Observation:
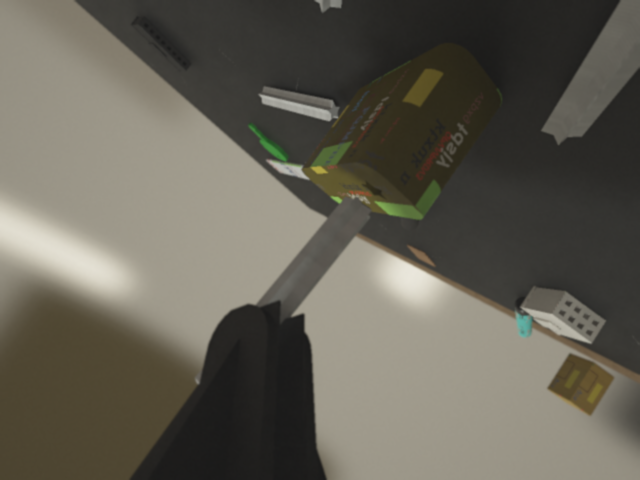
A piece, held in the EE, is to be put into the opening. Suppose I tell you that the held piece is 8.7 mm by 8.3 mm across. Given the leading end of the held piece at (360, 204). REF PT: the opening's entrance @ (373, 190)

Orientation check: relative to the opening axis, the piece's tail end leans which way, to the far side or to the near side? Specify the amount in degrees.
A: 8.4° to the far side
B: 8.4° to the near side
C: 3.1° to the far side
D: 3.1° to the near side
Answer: B
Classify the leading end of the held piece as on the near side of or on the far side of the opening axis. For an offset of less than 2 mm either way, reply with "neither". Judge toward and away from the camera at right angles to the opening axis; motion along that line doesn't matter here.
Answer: Near side
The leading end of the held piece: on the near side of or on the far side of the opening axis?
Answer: Near side
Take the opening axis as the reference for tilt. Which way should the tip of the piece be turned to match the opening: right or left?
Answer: Left
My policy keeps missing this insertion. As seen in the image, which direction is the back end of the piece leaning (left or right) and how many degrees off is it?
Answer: Left, 3.6 degrees
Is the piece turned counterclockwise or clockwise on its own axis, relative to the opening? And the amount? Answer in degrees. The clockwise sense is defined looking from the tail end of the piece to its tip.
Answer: Clockwise, 20.5°
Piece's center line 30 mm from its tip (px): (287, 294)
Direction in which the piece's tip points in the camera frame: [0.62, -0.76, 0.21]
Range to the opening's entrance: 10.2 cm
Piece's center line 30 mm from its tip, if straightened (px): (293, 298)
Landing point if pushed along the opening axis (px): (376, 183)
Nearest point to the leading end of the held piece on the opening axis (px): (359, 210)
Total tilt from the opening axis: 9.2°
